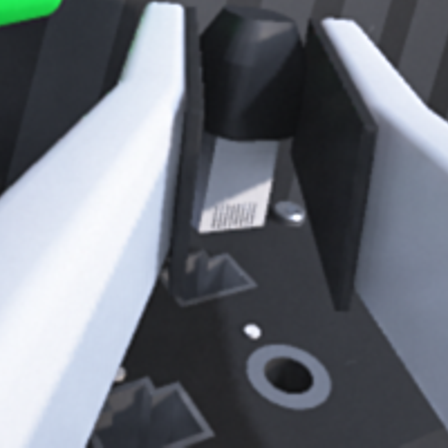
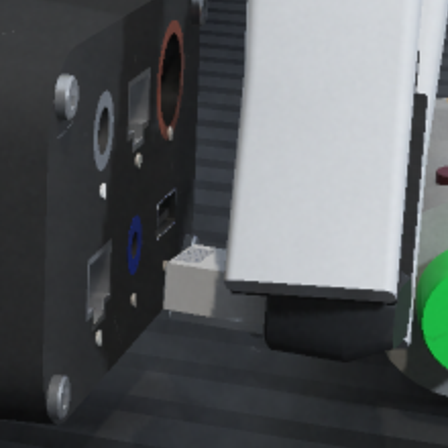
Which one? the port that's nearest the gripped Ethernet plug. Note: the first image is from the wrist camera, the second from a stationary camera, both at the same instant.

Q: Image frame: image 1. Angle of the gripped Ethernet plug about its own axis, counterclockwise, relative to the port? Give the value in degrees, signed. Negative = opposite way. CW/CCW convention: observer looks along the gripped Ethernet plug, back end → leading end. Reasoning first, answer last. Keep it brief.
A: Across its leading end, its midline runs from x=187, y=222 to x=250, y=215
Matched to the port, that would run from x=187, y=222 to x=250, y=215
So it's rolled about 0°
Answer: 0
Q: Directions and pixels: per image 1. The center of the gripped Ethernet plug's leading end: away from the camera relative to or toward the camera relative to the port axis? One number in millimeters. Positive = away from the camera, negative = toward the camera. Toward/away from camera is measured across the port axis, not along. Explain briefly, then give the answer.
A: Image 1: leading end at x=219, y=218, port at x=205, y=278
Image 2: leading end at x=177, y=275, port at x=99, y=279
Let g be the gap along the axis, d the offset away from image 1's camera, and s the offset to the right in image 1
s ≈ 0.9 mm
In image 1 it looks 8.5 mm out along the axis: 0.83 g + 0.56 d = 8.5
In image 2 it looks -1.5 mm across the axis (down is positive): 0.93 d - 0.36 s = -1.5
Solving: g = 11.1 mm, d = -1.3 mm
Answer: -1.3
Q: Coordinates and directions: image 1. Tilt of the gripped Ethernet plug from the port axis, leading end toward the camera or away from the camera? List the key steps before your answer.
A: If it were straight, the gripped Ethernet plug would be seen about 60° from end-on
It's seen about 65° from end-on
Its back end leans 65 - 60 = 5° away from the camera, so its leading end points toward the camera
Answer: toward
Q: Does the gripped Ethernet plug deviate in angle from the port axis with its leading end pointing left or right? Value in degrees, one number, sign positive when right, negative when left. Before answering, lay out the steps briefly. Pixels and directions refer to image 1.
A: Leading end at x=219, y=218
30 mm back along its center line: x=256, y=27
If it were straight, that would be at x=245, y=30
The difference has a component of 11.2 px right
At about 6.82 px/mm, that's 11.2 / 6.82 = 1.6 mm
Its back end leans asin(1.6 / 30) = 3° that way, so its leading end points left
Answer: -3
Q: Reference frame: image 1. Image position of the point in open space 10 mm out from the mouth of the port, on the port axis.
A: x=213, y=220
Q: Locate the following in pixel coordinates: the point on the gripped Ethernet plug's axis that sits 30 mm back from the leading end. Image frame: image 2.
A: x=387, y=310
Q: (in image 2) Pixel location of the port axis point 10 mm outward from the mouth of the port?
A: x=168, y=286
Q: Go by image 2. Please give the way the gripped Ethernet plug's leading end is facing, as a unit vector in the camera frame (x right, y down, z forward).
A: [-0.93, -0.14, 0.34]
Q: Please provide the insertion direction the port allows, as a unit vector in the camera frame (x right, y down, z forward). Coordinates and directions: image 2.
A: [-0.97, -0.08, 0.25]
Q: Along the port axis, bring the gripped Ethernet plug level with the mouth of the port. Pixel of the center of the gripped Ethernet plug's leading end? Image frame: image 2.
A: x=99, y=268
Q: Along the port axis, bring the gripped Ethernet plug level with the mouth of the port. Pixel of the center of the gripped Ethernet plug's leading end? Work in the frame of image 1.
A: x=210, y=285
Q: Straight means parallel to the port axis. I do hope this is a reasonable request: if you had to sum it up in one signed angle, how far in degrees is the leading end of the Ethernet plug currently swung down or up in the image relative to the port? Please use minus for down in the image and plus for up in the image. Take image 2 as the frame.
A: +4°
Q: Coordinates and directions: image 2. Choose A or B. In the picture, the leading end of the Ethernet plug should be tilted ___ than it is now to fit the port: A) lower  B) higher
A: A
